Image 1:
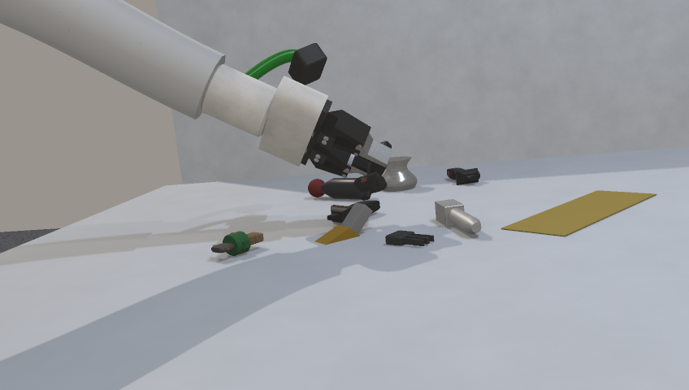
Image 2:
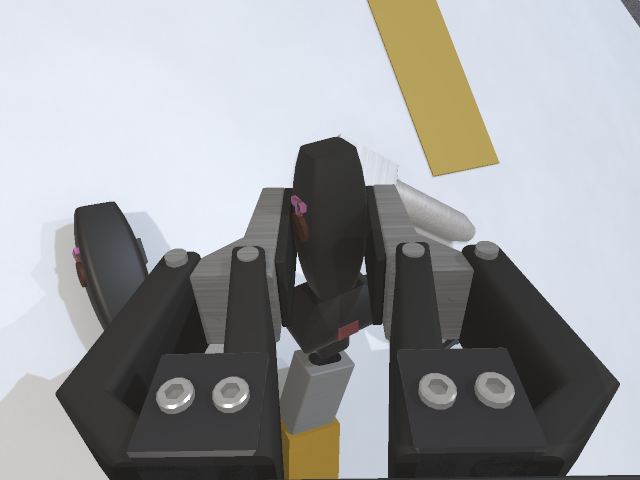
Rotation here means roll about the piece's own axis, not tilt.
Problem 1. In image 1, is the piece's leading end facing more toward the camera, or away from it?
Toward
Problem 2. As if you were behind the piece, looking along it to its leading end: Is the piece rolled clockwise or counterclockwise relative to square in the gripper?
Counterclockwise
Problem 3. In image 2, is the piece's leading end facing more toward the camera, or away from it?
Away
